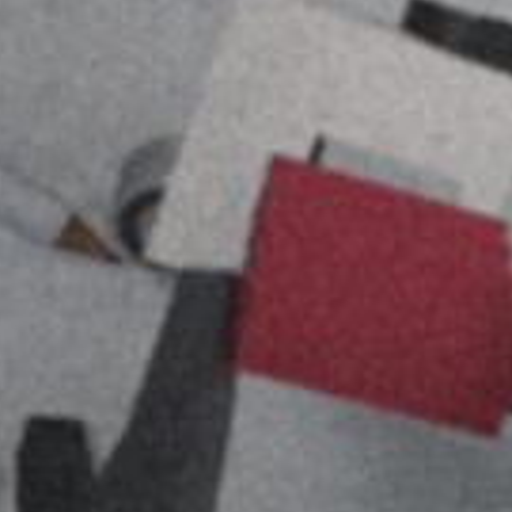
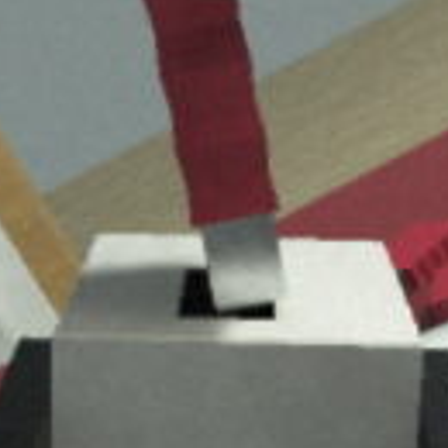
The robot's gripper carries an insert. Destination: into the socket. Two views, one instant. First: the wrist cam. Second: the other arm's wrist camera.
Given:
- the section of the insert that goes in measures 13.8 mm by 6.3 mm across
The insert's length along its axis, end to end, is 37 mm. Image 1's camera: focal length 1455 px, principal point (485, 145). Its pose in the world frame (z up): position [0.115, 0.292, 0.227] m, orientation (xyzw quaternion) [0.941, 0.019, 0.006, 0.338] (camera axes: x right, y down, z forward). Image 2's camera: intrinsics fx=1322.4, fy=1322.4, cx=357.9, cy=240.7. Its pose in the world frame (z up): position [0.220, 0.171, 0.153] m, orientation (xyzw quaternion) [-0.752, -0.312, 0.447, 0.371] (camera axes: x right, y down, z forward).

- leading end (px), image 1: (382, 182)
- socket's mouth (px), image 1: (376, 197)
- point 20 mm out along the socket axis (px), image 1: (388, 245)
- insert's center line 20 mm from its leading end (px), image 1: (380, 273)
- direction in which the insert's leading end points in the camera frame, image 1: [-0.05, -0.38, 0.92]
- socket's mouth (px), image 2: (227, 292)
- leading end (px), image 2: (249, 283)
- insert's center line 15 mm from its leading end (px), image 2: (216, 121)
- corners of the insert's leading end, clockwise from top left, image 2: (214, 270), (276, 258), (287, 298), (219, 312)
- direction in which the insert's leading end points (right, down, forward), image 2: [0.17, 0.95, 0.27]
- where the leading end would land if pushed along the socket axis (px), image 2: (248, 292)
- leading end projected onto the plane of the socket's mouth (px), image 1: (382, 180)

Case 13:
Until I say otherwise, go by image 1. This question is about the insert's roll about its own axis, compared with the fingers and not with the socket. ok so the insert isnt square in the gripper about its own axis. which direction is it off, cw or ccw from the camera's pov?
cw

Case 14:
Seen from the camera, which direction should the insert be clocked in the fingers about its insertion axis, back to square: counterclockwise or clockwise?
counterclockwise

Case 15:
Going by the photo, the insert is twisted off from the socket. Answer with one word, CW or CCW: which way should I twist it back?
CW

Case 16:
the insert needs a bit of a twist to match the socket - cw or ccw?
cw

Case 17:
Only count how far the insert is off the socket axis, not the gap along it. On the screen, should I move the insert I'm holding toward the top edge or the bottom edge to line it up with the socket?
bottom

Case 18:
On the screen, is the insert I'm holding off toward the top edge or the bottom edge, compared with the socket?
top

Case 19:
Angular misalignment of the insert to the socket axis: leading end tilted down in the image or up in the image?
up

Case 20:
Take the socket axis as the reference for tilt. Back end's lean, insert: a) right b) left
b

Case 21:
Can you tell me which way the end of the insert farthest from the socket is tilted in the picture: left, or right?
Left

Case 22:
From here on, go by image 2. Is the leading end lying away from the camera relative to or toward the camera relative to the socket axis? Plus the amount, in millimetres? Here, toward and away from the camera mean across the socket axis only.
0.0 mm
